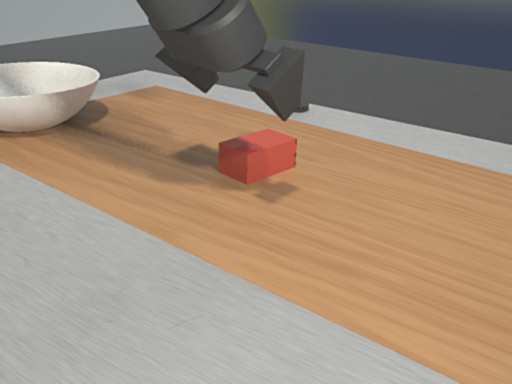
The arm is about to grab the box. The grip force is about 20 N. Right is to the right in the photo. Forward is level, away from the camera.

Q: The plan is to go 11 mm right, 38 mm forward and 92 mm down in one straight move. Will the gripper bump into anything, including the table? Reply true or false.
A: true
